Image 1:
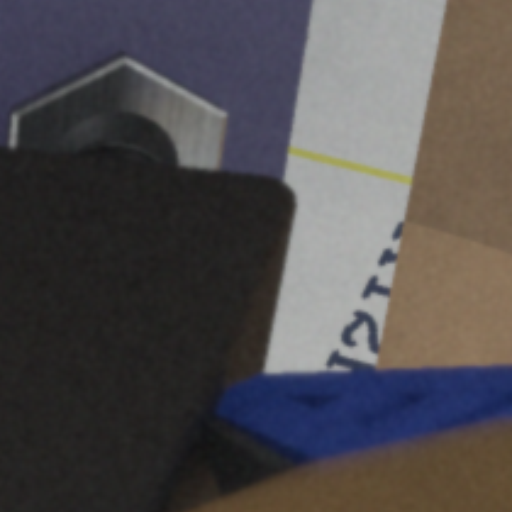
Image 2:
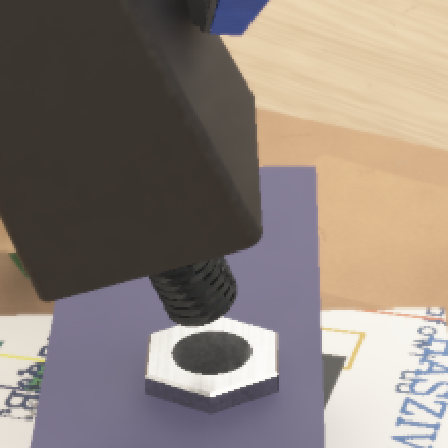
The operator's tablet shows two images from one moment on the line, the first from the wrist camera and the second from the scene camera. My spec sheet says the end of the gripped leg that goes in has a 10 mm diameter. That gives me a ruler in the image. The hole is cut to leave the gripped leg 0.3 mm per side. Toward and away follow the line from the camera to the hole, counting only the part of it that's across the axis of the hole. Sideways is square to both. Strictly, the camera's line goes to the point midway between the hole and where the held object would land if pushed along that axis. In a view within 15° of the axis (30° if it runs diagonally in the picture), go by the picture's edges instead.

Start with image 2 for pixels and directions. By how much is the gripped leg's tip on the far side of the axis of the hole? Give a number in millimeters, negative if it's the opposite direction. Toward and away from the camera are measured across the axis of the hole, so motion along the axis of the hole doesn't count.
0.6
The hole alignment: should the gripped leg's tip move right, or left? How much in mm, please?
0.8 mm right
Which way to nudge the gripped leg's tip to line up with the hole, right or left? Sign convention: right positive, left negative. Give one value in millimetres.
0.8
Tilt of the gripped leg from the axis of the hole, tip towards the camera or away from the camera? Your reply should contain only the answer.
Away
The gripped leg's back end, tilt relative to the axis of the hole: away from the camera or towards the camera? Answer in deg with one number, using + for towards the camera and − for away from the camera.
14
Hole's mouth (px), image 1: (112, 170)
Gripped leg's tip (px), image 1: (115, 189)
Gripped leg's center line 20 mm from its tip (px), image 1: (59, 318)
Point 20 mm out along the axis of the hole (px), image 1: (149, 239)
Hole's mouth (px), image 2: (212, 352)
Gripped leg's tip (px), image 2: (203, 299)
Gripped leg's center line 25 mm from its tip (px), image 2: (132, 164)
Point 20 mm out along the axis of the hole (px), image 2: (206, 218)
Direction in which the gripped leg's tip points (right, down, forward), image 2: [0.30, 0.62, 0.72]
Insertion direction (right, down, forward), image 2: [0.01, 0.83, 0.56]
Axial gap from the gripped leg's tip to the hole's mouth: 7.8 mm
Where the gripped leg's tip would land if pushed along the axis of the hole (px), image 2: (205, 350)
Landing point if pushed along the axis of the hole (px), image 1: (102, 165)
